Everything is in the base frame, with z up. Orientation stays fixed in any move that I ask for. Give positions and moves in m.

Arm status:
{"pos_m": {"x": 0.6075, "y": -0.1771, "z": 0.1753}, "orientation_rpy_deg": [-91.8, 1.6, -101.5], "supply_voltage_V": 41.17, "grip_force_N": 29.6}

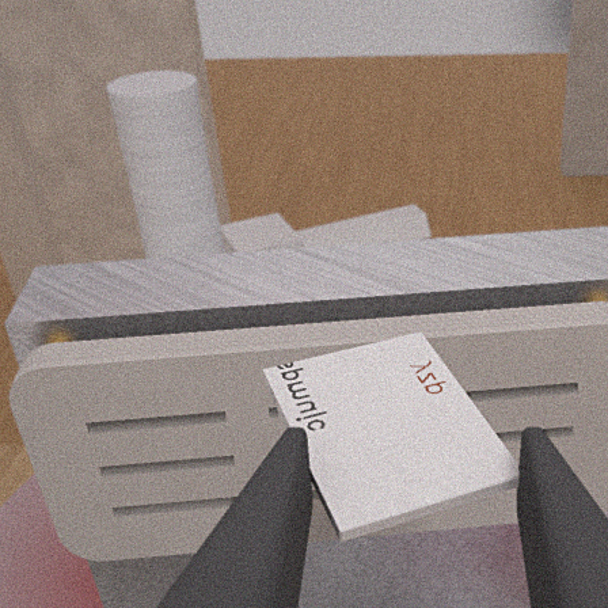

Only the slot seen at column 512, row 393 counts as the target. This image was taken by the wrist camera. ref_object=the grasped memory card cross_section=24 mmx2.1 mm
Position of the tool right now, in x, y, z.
{"x": 0.6075, "y": -0.1771, "z": 0.1753}
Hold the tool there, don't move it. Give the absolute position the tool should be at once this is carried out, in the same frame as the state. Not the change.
{"x": 0.6075, "y": -0.1771, "z": 0.1753}
